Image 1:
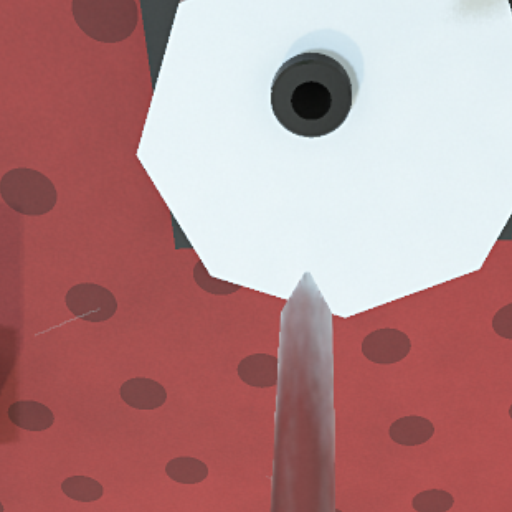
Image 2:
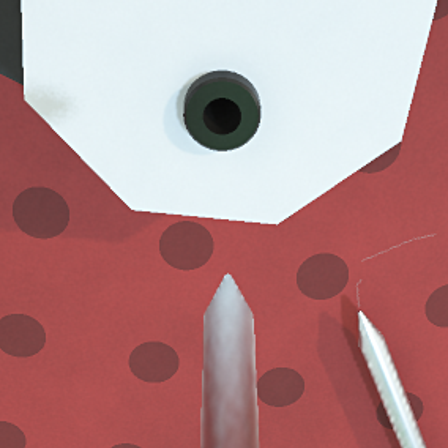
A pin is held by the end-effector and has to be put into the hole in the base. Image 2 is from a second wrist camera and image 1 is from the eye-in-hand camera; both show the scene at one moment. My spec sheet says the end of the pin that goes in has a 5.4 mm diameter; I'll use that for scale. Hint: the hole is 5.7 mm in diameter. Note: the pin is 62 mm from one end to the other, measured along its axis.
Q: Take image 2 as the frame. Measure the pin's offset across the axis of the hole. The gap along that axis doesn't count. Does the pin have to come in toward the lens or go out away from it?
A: out
